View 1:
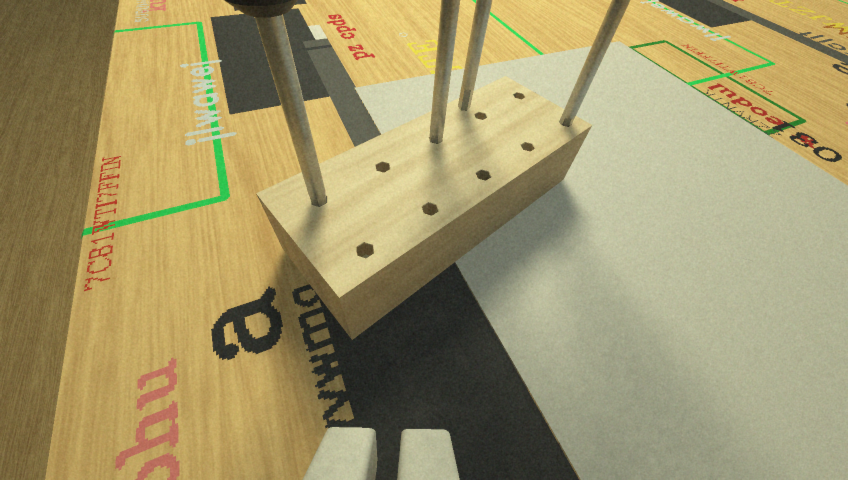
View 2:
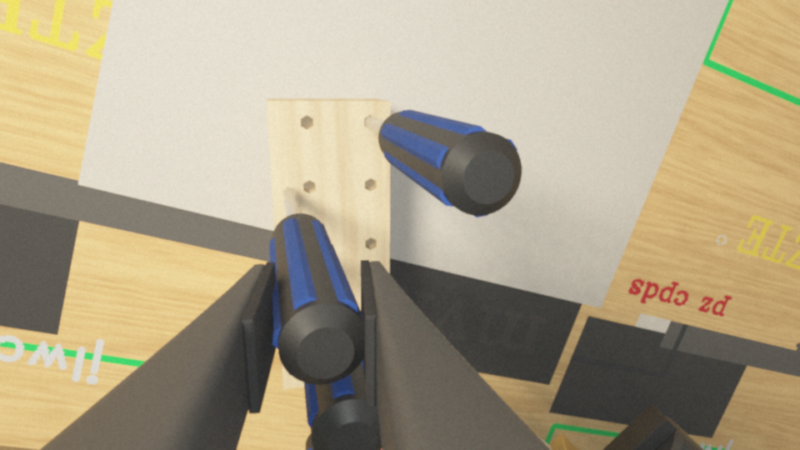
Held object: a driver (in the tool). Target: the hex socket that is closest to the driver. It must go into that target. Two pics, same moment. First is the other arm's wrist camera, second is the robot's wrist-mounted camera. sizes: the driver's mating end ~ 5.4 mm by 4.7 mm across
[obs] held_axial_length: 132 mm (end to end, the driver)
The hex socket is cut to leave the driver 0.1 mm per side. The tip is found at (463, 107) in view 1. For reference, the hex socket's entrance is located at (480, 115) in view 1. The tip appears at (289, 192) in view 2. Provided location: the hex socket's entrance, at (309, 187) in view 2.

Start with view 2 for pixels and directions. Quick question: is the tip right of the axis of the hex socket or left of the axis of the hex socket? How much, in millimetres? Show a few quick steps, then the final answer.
Tip at (289, 192), hex socket at (309, 187)
Gap along the axis ≈ 0.2 mm
Pushed straight in, it lands at (289, 192)
Its miss has a component of 20.6 px left
Scale that way ≈ 2.48 px/mm
Offset = 20.6 / 2.48 = 8.3 mm
=> Left, 8.3 mm
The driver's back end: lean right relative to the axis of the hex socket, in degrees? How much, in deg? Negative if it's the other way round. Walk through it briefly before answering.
Tip at (289, 192)
50 mm back along its center line: (296, 225)
If it were straight, that would be at (293, 225)
The difference has a component of 3.8 px right
At about 3.2 px/mm, that's 3.8 / 3.2 = 1.2 mm
Its back end leans asin(1.2 / 50) = 1° that way, so its tip points left
=> 1
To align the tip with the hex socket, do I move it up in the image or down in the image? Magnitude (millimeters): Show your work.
Tip at (289, 192), hex socket at (309, 187)
Gap along the axis ≈ 0.2 mm
Pushed straight in, it lands at (289, 192)
Its miss has a component of 4.6 px down in the image
Scale that way ≈ 2.4 px/mm
Offset = 4.6 / 2.4 = 1.9 mm
=> Up, 1.9 mm
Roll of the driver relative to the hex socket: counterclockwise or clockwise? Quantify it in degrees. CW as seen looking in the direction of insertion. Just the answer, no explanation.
Counterclockwise, 14°
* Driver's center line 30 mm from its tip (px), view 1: (477, 34)
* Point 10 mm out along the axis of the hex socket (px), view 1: (485, 94)
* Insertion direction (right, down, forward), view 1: [-0.06, 0.60, 0.80]
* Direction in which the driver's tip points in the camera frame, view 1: [-0.07, 0.58, 0.81]
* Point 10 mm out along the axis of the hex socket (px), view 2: (311, 192)
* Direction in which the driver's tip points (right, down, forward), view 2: [-0.25, -0.26, 0.93]
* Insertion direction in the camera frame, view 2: [-0.22, -0.27, 0.94]
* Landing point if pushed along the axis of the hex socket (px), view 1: (463, 108)
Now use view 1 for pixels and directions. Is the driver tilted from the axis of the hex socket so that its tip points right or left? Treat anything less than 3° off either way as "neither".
neither
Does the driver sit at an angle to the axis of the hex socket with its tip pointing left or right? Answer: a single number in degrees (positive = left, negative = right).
1
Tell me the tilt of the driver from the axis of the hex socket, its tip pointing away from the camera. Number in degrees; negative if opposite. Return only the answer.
1
